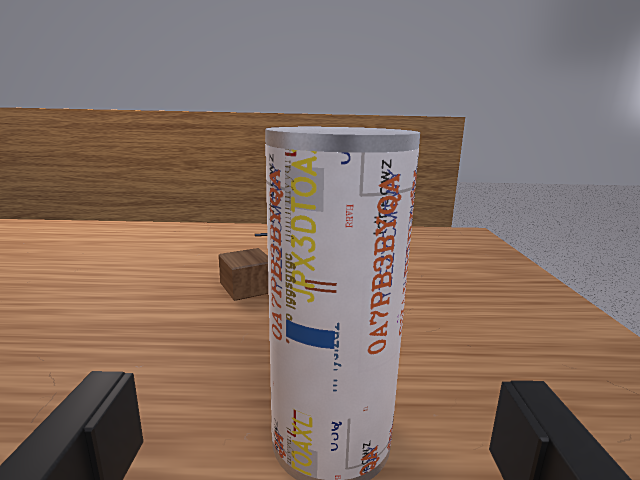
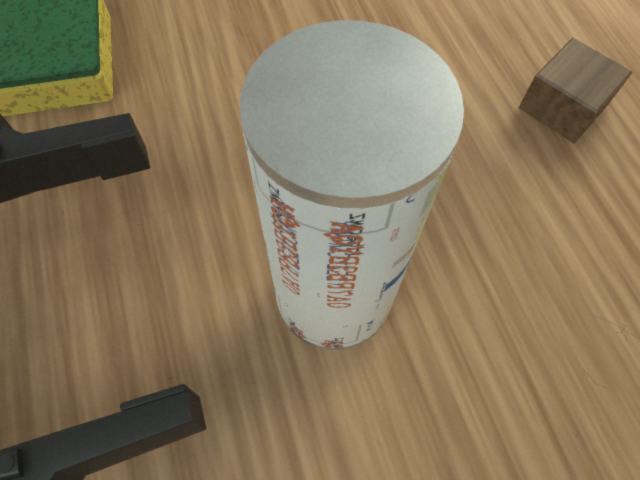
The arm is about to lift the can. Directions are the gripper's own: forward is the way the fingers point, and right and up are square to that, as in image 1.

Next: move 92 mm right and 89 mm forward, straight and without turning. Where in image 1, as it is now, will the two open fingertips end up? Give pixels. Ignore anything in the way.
(419, 277) and (613, 281)

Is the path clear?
No

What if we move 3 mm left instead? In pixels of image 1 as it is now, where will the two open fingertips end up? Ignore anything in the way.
(128, 407) and (482, 415)

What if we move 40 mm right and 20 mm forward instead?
(301, 364) and (601, 371)
